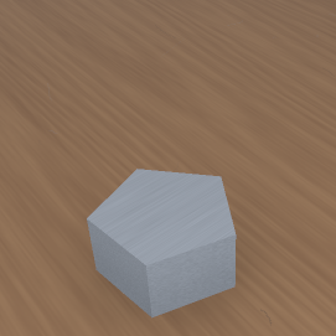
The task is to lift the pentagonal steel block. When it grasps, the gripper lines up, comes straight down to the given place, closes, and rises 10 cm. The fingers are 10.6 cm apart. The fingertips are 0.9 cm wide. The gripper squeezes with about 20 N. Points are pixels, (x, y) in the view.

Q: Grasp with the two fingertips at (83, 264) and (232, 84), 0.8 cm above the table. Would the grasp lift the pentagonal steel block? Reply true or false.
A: false
